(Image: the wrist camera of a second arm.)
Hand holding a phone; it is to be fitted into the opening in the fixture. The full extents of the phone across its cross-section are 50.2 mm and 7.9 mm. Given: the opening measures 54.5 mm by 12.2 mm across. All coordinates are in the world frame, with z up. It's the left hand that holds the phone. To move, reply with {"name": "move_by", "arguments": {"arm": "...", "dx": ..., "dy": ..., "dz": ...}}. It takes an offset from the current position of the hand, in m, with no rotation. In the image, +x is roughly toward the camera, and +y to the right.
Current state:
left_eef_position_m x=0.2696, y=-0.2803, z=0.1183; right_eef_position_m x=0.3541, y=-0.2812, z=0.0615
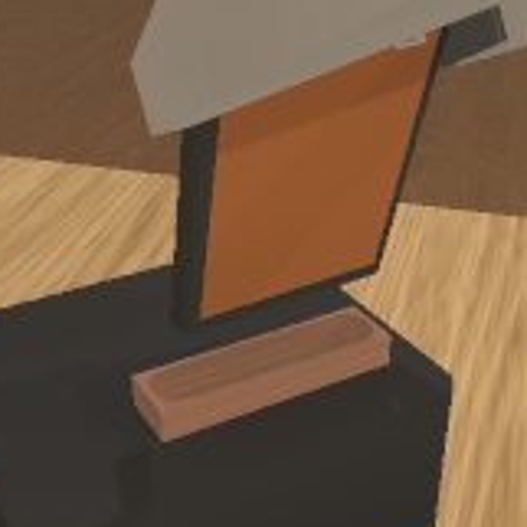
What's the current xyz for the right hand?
x=0.3541, y=-0.2812, z=0.0615

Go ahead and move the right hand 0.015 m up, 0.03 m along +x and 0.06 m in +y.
{"name": "move_by", "arguments": {"arm": "right", "dx": 0.0300, "dy": 0.0600, "dz": 0.0150}}
